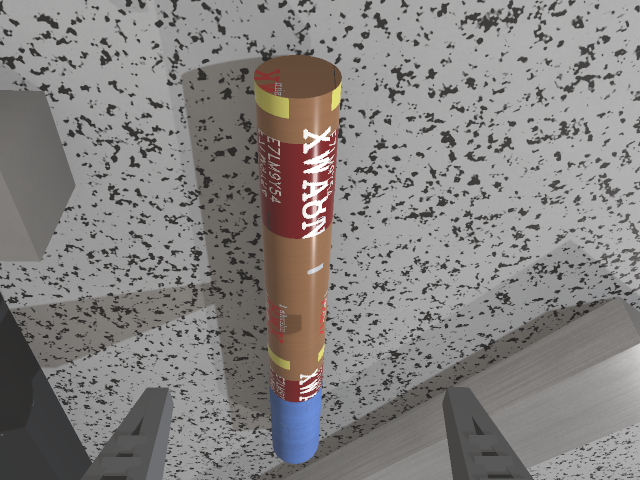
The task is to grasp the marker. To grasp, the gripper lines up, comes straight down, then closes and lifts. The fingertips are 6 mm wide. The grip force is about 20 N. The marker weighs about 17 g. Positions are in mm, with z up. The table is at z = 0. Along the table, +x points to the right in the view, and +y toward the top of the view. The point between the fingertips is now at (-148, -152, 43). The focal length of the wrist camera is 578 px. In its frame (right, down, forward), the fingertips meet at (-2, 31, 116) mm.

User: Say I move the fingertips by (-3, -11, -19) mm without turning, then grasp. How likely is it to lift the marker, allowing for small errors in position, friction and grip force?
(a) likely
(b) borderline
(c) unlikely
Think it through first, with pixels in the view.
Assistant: Open fingertips: (182, 349) and (413, 349)
Their height above the table: 24 mm
Way in: clear.
Between the pads: nothing. They close 8 mm short of it.
Answer: c

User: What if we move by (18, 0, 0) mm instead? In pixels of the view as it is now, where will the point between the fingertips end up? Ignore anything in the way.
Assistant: (399, 394)

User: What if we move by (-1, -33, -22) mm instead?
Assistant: (305, 386)

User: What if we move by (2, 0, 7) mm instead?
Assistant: (319, 429)

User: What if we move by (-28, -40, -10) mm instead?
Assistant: (203, 443)

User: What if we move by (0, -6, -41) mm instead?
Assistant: (310, 266)
